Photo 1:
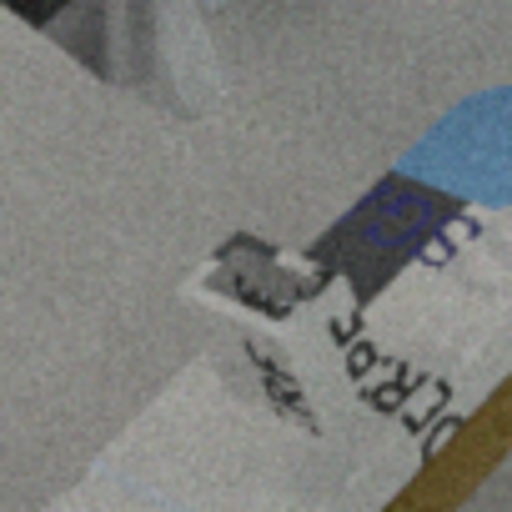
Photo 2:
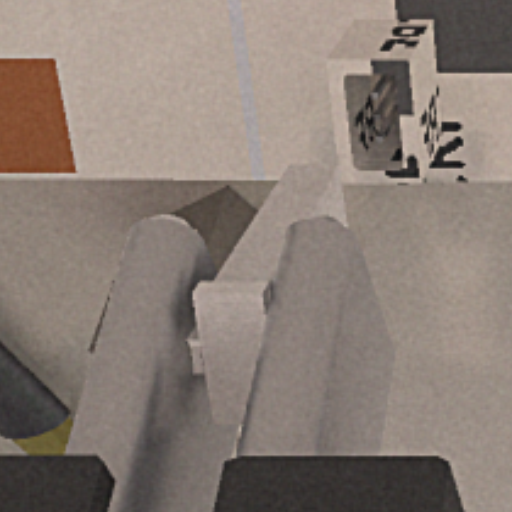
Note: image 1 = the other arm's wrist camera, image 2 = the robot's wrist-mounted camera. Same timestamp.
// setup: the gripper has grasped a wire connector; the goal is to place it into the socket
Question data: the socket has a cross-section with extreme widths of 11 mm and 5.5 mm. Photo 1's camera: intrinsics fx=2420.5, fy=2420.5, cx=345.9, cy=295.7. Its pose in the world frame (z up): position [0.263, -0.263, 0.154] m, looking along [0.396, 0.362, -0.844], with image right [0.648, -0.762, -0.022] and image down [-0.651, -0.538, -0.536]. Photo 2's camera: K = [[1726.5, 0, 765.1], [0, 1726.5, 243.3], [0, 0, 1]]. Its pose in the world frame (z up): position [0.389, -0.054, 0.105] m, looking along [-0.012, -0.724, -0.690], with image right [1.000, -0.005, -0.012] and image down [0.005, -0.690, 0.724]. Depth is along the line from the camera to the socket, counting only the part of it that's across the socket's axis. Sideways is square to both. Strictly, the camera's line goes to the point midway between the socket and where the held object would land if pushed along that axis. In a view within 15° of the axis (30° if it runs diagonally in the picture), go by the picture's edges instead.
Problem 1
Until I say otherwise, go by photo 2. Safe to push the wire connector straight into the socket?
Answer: Yes. It's lined up and straight, so slide it straight in.
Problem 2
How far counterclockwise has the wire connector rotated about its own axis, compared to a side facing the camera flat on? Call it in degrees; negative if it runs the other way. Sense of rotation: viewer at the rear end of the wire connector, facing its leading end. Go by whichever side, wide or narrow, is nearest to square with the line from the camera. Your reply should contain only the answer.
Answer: 32.3
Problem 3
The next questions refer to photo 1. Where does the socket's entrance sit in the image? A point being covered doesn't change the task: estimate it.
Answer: (259, 283)
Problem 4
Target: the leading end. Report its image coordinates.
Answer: (172, 90)
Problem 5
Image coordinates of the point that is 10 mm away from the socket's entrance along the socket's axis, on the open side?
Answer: (223, 204)
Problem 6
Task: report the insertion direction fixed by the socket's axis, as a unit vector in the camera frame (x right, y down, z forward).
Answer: [0.29, 0.69, 0.66]
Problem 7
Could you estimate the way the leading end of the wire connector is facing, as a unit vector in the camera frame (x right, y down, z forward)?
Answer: [0.28, 0.69, 0.66]
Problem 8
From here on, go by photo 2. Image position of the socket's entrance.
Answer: (374, 122)
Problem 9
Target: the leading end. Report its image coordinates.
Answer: (320, 215)
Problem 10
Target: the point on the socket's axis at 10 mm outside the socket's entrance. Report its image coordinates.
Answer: (352, 159)
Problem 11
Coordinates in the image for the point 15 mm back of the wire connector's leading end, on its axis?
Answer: (278, 288)
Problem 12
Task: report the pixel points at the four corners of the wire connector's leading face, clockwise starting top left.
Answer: (286, 163), (340, 163), (352, 265), (300, 264)
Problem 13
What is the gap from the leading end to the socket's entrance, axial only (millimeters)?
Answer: 23.3
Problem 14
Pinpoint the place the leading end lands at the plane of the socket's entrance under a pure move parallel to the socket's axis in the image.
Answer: (374, 122)
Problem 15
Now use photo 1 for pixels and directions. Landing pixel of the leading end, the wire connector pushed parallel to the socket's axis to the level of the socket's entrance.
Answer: (259, 283)
